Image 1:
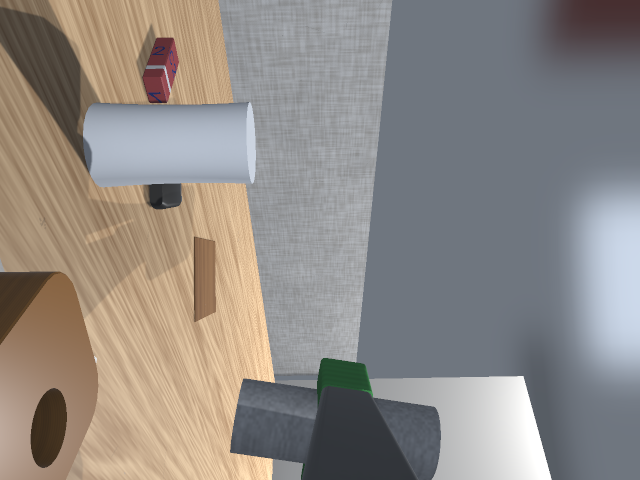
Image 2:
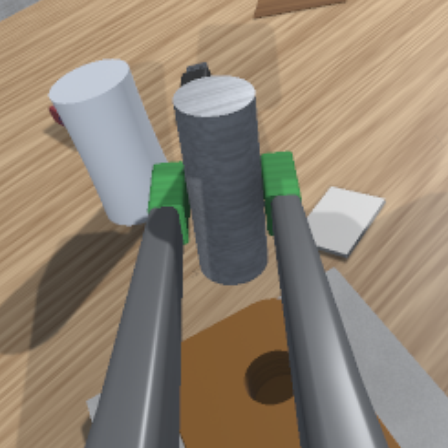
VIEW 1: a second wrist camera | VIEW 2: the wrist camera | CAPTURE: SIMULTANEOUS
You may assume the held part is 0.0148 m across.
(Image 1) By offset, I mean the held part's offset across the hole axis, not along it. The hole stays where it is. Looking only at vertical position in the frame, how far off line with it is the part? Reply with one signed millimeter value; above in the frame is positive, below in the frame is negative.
+1.7 mm

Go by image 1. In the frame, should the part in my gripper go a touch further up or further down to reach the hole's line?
down

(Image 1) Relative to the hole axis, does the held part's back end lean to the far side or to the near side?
Far side

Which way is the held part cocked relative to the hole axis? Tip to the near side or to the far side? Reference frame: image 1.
Near side

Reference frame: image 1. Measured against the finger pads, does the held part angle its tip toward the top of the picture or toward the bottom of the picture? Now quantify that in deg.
0°

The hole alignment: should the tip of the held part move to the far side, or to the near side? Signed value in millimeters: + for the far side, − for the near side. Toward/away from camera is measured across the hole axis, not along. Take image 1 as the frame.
-3.5

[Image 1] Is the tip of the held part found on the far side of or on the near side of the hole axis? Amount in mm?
3.5 mm to the far side
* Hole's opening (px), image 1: (49, 427)
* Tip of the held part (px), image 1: (237, 414)
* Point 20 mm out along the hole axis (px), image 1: (151, 425)
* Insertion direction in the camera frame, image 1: [-1.00, 0.02, -0.01]
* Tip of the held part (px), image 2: (233, 259)
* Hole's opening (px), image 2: (273, 376)
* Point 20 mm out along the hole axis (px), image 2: (253, 323)
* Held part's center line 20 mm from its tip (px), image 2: (224, 185)
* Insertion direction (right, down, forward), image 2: [0.25, 0.79, 0.56]
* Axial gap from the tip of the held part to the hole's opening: 36.5 mm
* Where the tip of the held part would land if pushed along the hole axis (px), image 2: (272, 363)
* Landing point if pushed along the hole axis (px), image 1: (58, 417)

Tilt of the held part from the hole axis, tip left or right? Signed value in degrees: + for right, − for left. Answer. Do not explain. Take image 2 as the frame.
-10

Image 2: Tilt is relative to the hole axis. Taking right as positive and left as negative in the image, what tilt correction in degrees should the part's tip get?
10°
